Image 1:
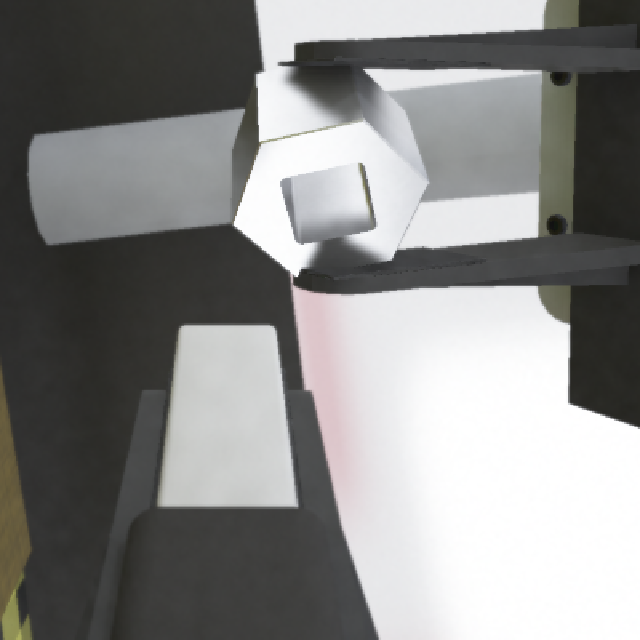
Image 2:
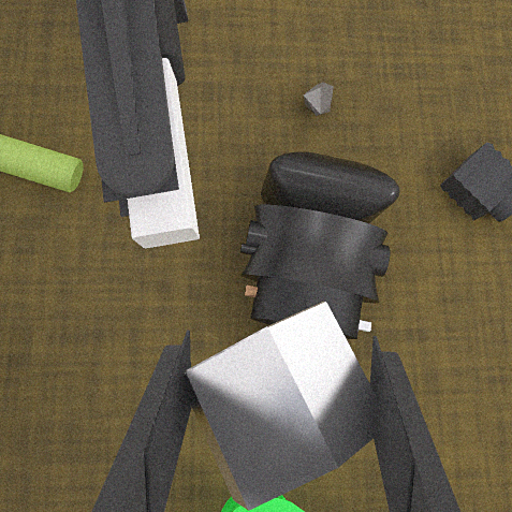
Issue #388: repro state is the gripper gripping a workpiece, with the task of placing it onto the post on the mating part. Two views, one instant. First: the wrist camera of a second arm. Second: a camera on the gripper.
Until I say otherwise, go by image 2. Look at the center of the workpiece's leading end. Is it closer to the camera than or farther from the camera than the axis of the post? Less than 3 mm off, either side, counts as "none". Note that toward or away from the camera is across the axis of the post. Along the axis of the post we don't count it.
closer
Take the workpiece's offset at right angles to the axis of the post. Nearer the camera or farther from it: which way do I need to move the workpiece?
Farther from it.
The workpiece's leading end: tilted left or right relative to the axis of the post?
left
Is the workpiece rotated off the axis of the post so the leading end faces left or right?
left
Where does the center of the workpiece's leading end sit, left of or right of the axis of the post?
right
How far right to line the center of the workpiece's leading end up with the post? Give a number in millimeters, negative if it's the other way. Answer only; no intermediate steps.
-13.2
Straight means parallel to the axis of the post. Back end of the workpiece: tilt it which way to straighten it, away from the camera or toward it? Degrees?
Away from the camera, 2°
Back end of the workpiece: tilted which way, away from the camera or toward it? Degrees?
Toward the camera, 2°
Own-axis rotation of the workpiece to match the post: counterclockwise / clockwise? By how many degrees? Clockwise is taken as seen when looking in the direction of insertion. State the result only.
counterclockwise, 15°
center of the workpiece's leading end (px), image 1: [328, 204]
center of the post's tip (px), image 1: [227, 370]
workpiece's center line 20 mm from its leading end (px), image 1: [318, 139]
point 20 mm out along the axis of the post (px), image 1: [227, 307]
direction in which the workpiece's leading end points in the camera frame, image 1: [-0.01, 0.54, -0.84]
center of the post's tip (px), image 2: [167, 238]
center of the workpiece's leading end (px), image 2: [250, 340]
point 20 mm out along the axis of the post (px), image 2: [179, 331]
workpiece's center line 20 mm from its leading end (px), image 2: [302, 447]
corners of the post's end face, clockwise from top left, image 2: [130, 237], [191, 227], [200, 239], [144, 248]
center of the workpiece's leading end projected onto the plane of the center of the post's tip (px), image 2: [229, 209]
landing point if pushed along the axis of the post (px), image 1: [350, 263]
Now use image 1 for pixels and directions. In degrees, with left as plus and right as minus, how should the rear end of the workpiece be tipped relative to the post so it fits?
+3°
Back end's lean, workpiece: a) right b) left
a
